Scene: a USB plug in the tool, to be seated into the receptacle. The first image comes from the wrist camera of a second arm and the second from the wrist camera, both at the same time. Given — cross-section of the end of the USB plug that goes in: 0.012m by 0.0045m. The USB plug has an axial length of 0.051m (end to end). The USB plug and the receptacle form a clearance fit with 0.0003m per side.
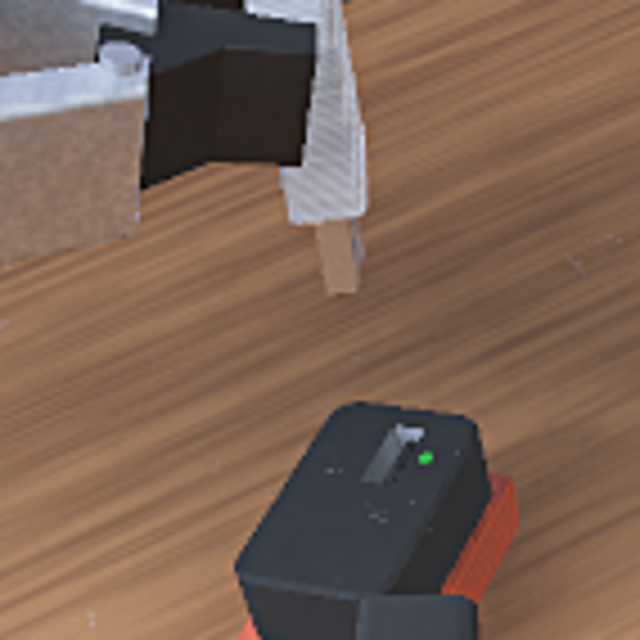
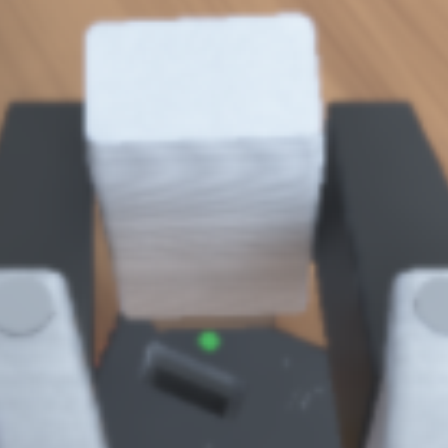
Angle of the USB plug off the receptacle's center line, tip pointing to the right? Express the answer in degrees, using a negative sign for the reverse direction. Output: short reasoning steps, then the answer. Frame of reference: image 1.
Tip at (345, 272)
30 mm back along its center line: (305, 63)
If it were straight, that would be at (294, 75)
The difference has a component of 13.6 px to the right
At about 8.01 px/mm, that's 13.6 / 8.01 = 1.7 mm
Its back end leans asin(1.7 / 30) = 3° that way, so its tip points to the left
Final answer: -3
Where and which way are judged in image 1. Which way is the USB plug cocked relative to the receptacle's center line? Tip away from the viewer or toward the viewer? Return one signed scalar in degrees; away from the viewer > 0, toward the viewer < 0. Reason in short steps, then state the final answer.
Tip at (345, 272)
30 mm back along its center line: (305, 63)
If it were straight, that would be at (294, 75)
The difference has a component of 10.3 px away from the viewer
At about 4.02 px/mm, that's 10.3 / 4.02 = 2.6 mm
Its back end leans asin(2.6 / 30) = 5° that way, so its tip points toward the viewer
Final answer: -5
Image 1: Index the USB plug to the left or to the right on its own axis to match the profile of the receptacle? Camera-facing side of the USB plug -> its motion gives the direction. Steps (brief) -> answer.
Across its tip, its midline runs from (328, 273) to (361, 270)
Matched to the receptacle, that would run from (330, 270) to (360, 273)
So it's rolled about 24° to the right
Final answer: Left
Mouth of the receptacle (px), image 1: (392, 455)
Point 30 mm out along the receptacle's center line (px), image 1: (350, 287)
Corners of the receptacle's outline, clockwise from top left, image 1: (394, 425), (425, 429), (391, 485), (360, 481)
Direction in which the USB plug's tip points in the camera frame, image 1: [0.08, 0.76, 0.64]
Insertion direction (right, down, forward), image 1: [0.11, 0.69, 0.71]
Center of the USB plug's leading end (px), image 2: (214, 307)
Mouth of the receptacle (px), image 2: (192, 381)
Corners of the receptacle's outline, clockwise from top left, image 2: (152, 341), (249, 383), (234, 423), (135, 379)
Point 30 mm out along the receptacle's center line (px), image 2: (211, 312)
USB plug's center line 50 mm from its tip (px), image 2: (201, 85)
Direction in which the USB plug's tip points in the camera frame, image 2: [0.09, 0.53, 0.84]
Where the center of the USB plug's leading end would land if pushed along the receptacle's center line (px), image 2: (192, 383)
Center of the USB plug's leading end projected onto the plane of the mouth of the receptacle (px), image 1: (391, 455)
